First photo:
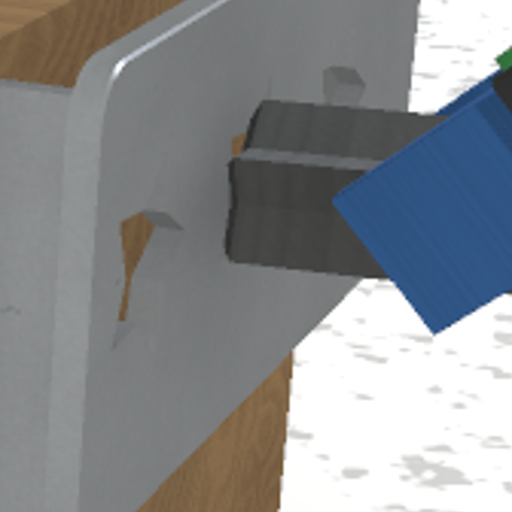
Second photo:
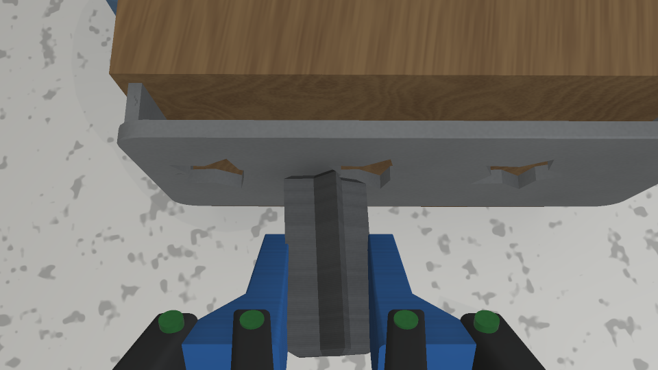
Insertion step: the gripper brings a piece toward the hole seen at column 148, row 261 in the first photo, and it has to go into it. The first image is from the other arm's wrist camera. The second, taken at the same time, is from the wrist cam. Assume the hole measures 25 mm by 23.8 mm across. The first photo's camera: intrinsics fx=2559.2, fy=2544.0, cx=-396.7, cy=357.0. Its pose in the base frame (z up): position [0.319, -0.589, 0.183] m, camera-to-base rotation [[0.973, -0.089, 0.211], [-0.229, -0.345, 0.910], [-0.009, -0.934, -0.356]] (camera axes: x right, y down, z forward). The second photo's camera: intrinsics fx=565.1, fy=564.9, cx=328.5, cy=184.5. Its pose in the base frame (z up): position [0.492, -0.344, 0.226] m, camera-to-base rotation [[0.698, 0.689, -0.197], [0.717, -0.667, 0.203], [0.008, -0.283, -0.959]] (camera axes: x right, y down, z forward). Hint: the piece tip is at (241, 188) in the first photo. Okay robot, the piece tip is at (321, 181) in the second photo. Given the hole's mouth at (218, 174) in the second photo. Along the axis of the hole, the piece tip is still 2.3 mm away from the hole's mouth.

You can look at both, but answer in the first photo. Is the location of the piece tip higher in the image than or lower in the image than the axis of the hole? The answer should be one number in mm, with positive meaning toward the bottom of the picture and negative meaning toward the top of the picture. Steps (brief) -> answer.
Tip at (241, 188), hole at (148, 261)
Gap along the axis ≈ 2.3 mm
Pushed straight in, it lands at (223, 186)
Its miss has a component of 86.2 px toward the top of the picture
Scale that way ≈ 8.44 px/mm
Offset = 86.2 / 8.44 = 10.2 mm
Answer: -10.2

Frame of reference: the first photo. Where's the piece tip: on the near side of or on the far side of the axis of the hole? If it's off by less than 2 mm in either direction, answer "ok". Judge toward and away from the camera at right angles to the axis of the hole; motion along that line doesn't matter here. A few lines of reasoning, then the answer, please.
The first photo: tip at (241, 188), hole at (148, 261)
The second photo: tip at (321, 181), hole at (218, 174)
Let g be the gap along the axis, d the offset away from the first photo's camera, and s the offset downward in the first photo
s ≈ -10.2 mm
In the first photo it looks 9.4 mm out along the axis: 0.95 g + 0.3 d + 0.01 s = 9.4
In the second photo it looks 25.3 mm across the axis (right is positive): 0.99 d - 0.13 s = 25.3
Solving: g = 2.4 mm, d = 24.2 mm
Answer: Far side

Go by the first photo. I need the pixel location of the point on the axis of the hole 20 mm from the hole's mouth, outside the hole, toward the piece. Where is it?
(321, 290)

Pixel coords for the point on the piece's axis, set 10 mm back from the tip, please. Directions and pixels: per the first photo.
(324, 197)

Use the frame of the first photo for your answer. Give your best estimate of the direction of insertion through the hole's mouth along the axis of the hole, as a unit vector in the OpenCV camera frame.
[-0.86, -0.18, 0.48]

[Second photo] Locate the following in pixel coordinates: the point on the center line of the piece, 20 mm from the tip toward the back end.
(324, 260)

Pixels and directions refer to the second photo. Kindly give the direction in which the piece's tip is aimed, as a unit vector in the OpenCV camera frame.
[-0.05, -0.95, 0.31]

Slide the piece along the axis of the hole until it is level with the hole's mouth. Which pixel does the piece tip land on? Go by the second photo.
(321, 172)

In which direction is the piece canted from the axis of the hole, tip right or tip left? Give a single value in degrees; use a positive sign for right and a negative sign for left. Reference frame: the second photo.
-2
